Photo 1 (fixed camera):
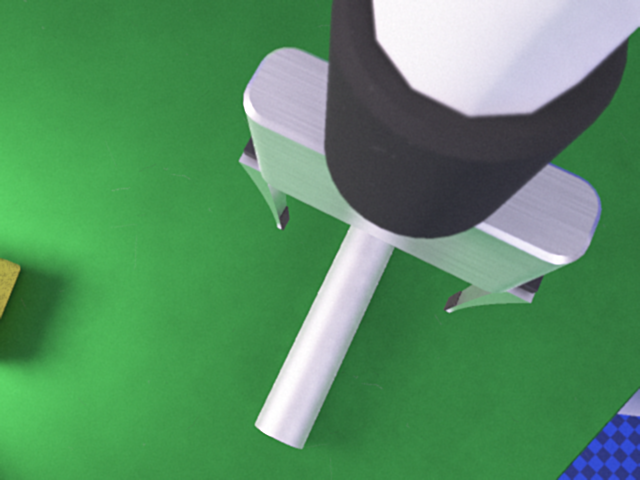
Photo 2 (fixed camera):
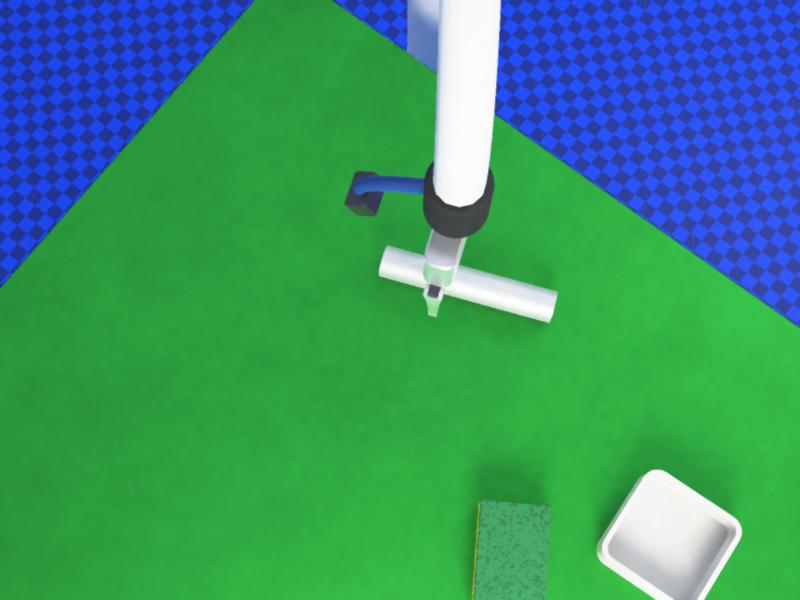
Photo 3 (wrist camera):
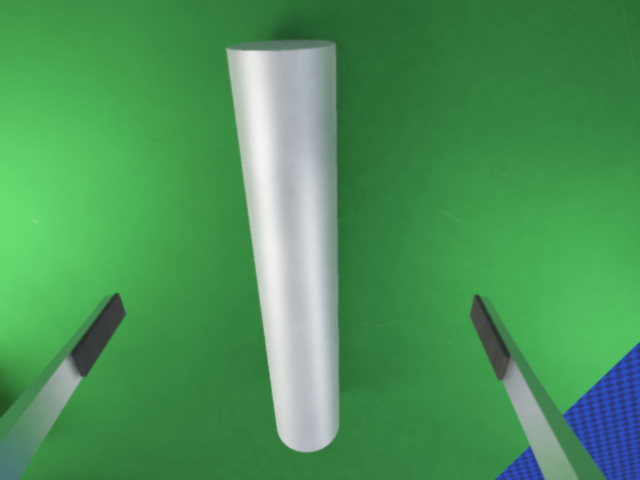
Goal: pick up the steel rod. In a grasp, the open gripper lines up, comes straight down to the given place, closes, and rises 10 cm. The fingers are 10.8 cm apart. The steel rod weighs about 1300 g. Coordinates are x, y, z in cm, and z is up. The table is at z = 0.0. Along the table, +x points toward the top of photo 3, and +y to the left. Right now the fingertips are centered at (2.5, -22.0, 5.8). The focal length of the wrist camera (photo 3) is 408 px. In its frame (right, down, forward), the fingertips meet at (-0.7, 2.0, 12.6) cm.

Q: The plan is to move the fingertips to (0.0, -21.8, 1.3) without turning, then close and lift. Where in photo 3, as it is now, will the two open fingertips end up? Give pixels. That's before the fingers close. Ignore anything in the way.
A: (177, 280) and (424, 281)

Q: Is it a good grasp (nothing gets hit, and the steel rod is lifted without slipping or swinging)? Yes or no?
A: Yes

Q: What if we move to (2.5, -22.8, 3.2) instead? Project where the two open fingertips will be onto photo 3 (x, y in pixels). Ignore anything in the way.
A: (174, 257) and (470, 257)

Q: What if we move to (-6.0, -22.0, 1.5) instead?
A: (201, 378) and (413, 380)

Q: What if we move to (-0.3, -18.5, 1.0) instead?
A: (107, 281) and (347, 282)

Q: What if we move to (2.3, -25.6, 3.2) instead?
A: (251, 261) and (548, 262)

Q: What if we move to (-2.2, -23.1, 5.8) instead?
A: (183, 402) and (477, 404)

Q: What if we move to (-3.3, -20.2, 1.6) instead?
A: (153, 341) and (381, 342)

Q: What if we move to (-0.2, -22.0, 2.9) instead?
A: (170, 306) and (436, 307)
